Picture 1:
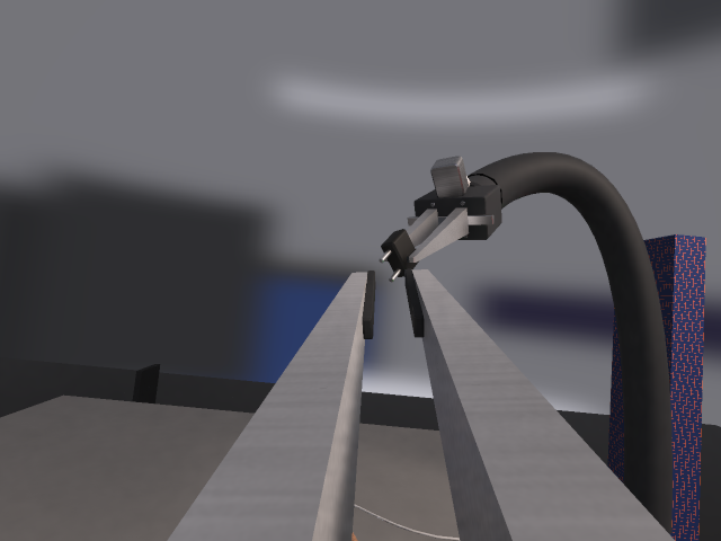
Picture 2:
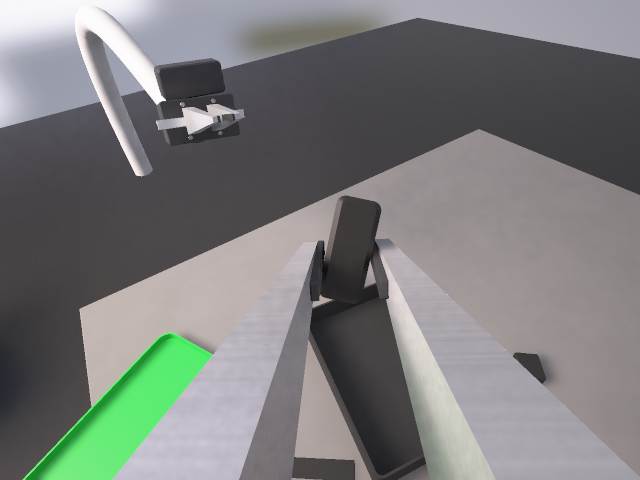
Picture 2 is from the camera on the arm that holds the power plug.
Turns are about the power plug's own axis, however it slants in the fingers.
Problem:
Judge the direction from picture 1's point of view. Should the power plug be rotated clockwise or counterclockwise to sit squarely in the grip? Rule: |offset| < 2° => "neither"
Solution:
clockwise
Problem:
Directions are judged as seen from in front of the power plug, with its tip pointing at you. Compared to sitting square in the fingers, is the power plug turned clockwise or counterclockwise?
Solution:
counterclockwise
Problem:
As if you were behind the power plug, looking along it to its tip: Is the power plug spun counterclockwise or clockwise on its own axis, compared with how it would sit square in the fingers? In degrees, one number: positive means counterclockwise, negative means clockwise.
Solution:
-15
